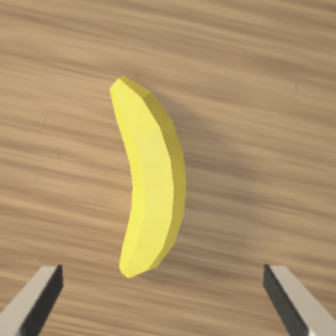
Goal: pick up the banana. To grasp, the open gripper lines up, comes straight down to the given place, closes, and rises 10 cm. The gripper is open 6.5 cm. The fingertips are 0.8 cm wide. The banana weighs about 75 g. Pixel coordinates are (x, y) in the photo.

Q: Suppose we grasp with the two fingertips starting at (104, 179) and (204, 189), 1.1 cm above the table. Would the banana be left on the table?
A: No
